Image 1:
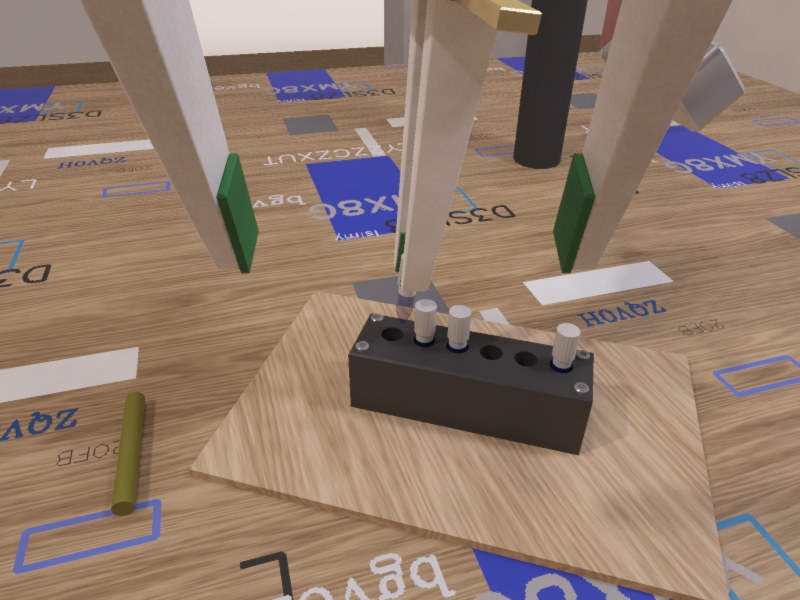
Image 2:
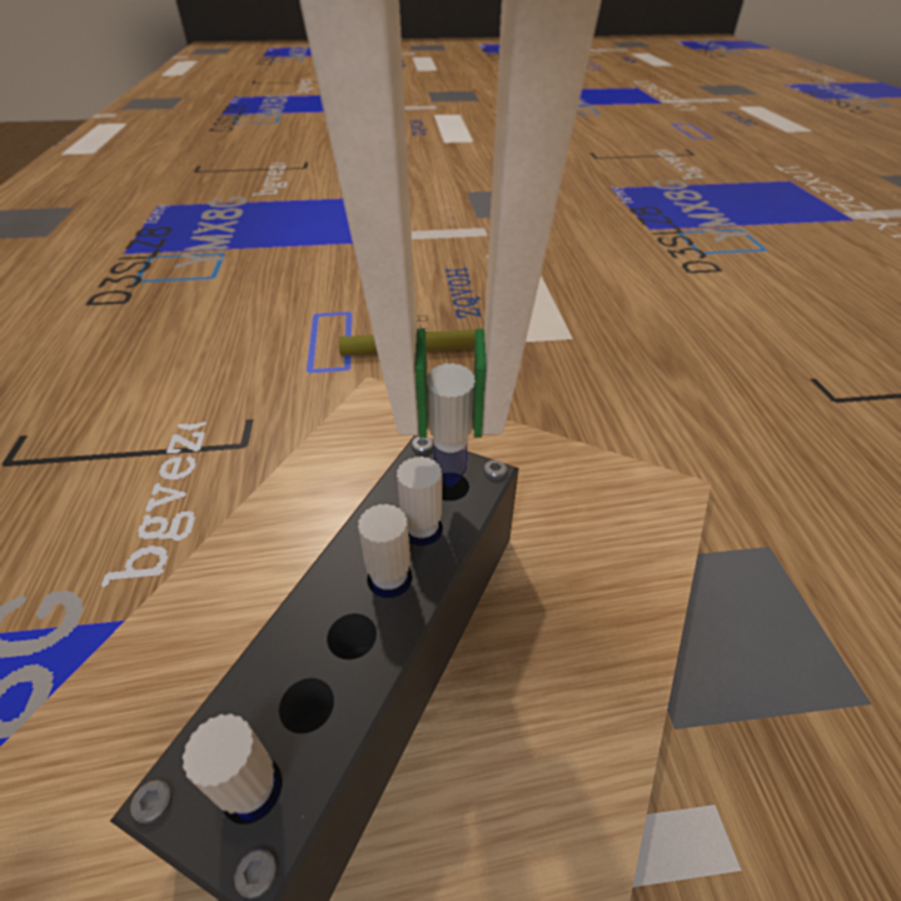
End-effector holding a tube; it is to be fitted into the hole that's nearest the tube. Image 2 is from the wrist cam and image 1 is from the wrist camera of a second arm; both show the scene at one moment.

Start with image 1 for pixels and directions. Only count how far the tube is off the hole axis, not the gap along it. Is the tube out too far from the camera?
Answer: Yes
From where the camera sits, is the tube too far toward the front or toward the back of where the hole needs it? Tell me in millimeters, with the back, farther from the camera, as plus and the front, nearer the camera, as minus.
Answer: +1 mm
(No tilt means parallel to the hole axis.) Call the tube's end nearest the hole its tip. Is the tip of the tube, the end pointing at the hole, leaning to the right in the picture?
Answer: No
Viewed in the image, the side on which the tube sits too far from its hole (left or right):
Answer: Right
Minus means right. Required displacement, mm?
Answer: 5 mm
